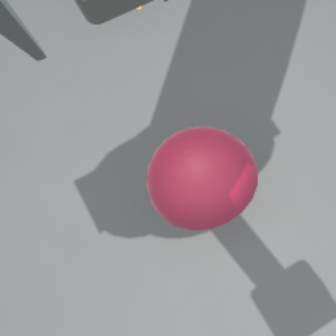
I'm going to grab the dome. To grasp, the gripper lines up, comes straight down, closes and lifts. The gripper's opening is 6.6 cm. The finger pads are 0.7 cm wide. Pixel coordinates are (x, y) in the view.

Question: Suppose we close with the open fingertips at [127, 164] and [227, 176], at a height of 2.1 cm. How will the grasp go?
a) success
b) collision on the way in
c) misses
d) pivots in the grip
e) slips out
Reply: b
